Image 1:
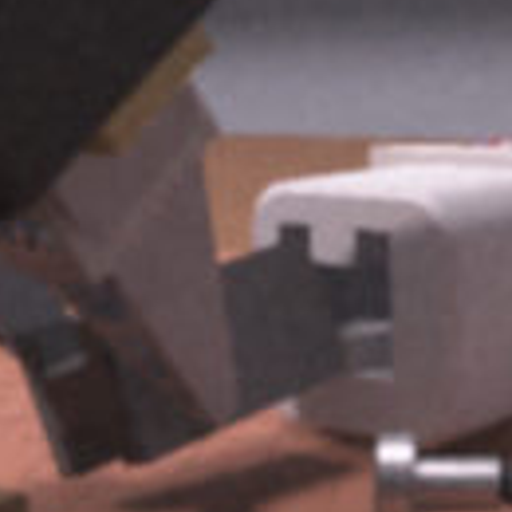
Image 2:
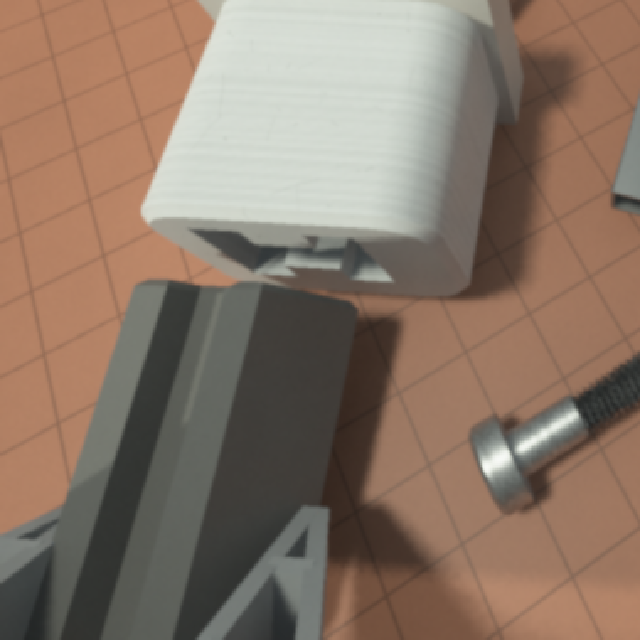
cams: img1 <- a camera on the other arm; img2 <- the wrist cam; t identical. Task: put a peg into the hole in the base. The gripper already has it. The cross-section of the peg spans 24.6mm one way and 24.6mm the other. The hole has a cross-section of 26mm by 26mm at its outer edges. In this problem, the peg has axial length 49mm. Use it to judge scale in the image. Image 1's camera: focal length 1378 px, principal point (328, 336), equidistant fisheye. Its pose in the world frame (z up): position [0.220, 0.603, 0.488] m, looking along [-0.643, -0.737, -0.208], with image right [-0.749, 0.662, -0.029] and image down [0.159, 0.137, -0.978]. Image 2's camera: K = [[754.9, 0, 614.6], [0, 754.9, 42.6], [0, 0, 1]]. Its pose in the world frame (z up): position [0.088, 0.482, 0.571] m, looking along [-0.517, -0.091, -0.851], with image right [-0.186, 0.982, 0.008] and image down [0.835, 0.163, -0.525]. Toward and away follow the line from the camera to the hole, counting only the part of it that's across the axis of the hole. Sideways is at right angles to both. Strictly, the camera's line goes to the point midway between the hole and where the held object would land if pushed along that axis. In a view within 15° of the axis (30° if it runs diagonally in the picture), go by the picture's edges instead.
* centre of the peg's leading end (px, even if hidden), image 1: (285, 313)
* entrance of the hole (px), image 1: (333, 299)
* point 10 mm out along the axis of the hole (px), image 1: (295, 308)
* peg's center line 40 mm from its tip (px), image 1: (114, 382)
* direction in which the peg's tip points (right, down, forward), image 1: [0.65, -0.29, 0.70]
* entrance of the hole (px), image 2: (299, 257)
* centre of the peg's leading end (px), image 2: (254, 290)
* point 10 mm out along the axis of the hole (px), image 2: (282, 319)
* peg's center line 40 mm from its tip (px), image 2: (181, 577)
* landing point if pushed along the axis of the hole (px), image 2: (264, 258)
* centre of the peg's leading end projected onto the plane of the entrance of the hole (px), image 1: (305, 308)
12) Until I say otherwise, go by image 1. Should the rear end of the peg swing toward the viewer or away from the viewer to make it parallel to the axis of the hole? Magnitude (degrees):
toward, 2°
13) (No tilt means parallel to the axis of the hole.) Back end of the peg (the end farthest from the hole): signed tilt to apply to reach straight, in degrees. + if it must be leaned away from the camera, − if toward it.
-2°
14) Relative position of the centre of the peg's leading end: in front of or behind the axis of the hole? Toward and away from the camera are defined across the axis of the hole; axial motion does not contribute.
behind
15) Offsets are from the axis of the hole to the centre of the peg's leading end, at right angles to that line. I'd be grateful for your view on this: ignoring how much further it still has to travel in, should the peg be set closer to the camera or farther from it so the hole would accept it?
closer
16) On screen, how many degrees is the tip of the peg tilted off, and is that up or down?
6°, up
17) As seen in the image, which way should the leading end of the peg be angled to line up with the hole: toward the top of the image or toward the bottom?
bottom
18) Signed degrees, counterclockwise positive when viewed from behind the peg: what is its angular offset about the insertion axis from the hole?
+17
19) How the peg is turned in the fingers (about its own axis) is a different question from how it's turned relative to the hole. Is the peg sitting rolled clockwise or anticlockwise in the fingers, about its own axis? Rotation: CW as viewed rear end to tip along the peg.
anticlockwise
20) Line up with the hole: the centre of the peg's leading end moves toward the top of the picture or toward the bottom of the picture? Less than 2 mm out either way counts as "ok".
ok
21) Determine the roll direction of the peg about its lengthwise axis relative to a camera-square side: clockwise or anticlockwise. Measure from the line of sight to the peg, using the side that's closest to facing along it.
clockwise
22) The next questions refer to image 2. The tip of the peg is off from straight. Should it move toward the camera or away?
away
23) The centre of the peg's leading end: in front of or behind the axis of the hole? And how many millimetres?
behind, 5 mm
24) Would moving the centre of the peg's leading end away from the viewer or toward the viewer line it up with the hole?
toward
